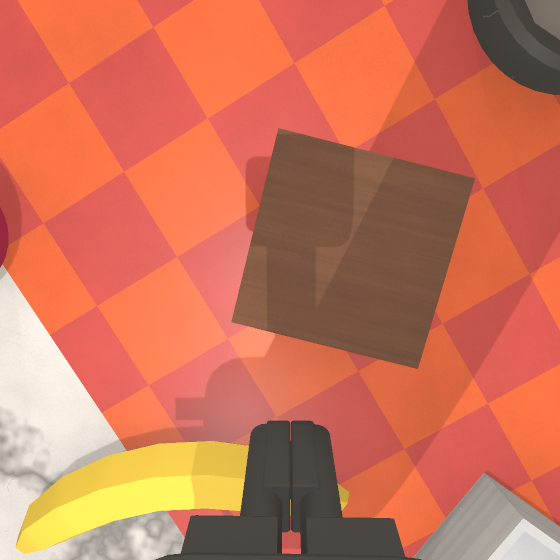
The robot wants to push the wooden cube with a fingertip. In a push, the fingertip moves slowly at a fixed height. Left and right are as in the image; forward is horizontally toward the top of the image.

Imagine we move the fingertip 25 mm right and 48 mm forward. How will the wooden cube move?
It slides, and turns counterclockwise by about 20° (seen from above).

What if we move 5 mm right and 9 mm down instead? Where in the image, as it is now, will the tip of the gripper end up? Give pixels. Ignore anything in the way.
(302, 428)

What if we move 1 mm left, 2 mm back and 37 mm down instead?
(286, 403)

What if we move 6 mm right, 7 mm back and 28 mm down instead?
(302, 422)

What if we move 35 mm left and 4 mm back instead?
(194, 449)
